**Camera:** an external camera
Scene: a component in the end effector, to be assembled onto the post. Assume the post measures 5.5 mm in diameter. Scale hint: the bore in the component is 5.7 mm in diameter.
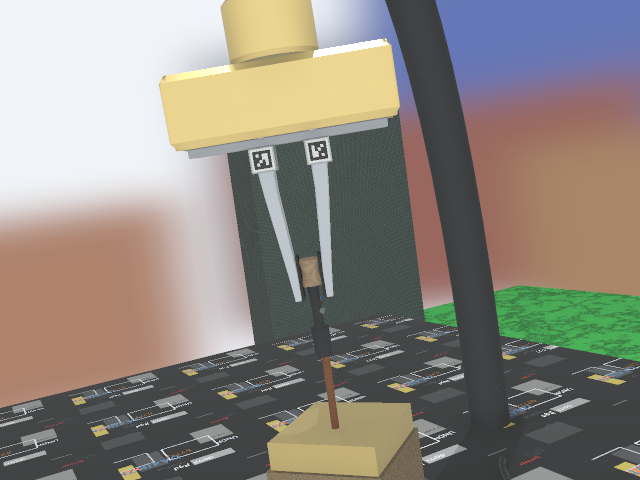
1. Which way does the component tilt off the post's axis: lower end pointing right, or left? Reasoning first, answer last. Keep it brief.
Lower end at [324, 354]
50 mm back along its center line: [312, 285]
If it were straight, that would be at [314, 285]
The difference has a component of 2.0 px left
At about 1.43 px/mm, that's 2.0 / 1.43 = 1.4 mm
Its tail end leans asin(1.4 / 50) = 2° that way, so its lower end points right
Answer: Right

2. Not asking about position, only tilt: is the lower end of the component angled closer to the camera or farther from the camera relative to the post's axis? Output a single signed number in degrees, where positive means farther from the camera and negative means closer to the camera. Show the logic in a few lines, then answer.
If it were straight, the component would be seen about 76° from end-on
It's seen about 73° from end-on
Its tail end leans 76 - 73 = 3° closer to the camera, so its lower end points farther from the camera
Answer: 3

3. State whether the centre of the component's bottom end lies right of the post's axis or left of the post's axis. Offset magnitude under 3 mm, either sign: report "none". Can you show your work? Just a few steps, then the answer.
Lower end at [324, 354], post at [325, 356]
Gap along the axis ≈ 2.1 mm
Pushed straight on, it lands at [324, 357]
Its miss has a component of 1.2 px left
Scale that way ≈ 1.41 px/mm
Offset = 1.2 / 1.41 = 0.9 mm
Answer: none
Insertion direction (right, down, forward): [0.13, 0.99, 0.08]
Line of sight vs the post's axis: 76°
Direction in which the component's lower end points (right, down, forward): [0.16, 0.98, 0.12]
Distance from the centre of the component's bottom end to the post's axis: 3.0 mm
